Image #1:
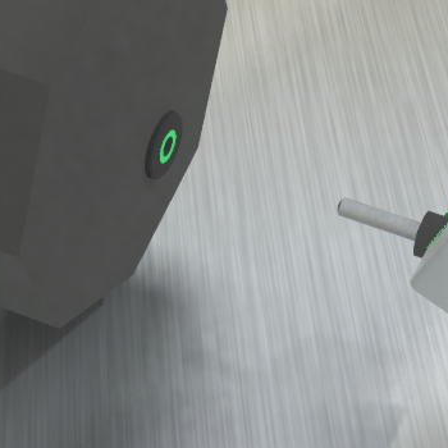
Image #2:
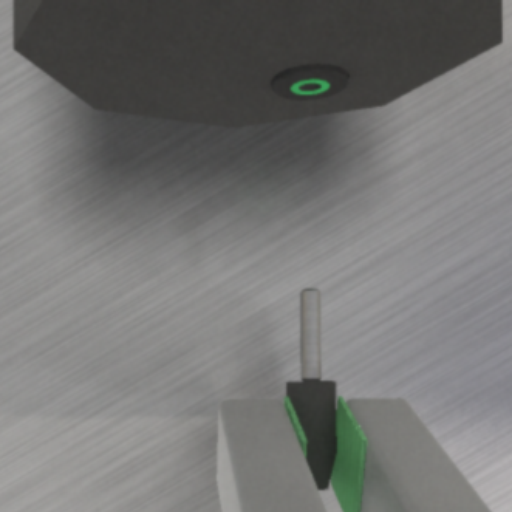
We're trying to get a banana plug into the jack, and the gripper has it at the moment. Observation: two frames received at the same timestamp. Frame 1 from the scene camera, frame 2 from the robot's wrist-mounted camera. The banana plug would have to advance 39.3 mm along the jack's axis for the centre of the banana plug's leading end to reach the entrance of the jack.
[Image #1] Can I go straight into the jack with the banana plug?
Yes. It's lined up and straight, so slide it straight in.
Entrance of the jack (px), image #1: (167, 146)
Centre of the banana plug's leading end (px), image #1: (339, 205)
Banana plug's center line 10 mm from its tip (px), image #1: (384, 220)
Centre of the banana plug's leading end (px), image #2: (310, 289)
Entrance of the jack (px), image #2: (310, 87)
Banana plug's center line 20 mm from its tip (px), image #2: (311, 392)
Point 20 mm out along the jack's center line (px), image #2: (310, 189)
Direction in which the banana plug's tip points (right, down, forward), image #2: [-0.01, -1.00, 0.00]
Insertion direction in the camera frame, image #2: [-0.01, -1.00, 0.00]
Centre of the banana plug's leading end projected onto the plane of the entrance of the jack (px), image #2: (308, 87)
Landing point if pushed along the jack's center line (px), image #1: (167, 147)
